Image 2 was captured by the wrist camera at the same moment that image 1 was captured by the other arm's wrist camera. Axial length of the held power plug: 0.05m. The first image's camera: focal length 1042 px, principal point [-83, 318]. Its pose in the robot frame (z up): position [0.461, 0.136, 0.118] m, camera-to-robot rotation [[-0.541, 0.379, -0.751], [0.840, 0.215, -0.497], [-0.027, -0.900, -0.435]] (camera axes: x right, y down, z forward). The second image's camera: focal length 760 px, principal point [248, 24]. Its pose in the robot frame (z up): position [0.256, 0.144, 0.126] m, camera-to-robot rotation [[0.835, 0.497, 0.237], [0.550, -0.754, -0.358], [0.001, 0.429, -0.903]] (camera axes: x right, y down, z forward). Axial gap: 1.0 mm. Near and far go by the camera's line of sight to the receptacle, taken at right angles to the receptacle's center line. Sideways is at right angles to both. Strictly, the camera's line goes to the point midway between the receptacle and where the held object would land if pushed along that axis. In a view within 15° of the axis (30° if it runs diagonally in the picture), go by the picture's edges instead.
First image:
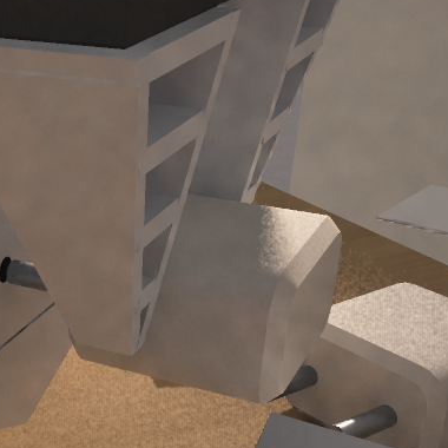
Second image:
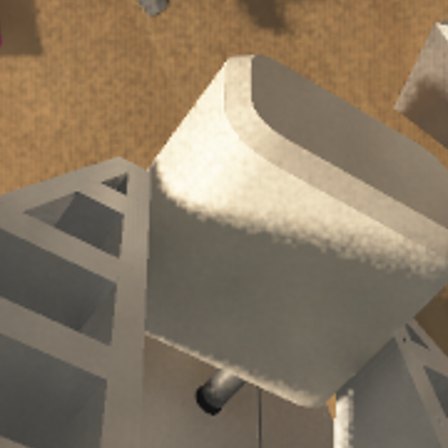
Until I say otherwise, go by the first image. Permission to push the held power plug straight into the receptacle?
Yes. It's lined up and straight, so slide it straight in.
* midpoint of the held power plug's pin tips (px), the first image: [34, 253]
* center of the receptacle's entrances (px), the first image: [29, 252]
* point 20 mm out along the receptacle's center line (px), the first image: [130, 272]
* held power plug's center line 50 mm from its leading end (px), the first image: [309, 309]
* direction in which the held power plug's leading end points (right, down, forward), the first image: [-0.84, -0.21, 0.50]
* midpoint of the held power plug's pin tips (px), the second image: [160, 372]
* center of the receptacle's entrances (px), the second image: [156, 376]
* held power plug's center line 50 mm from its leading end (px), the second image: [357, 144]
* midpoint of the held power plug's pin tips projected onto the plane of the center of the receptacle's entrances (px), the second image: [156, 376]
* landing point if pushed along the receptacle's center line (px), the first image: [29, 252]
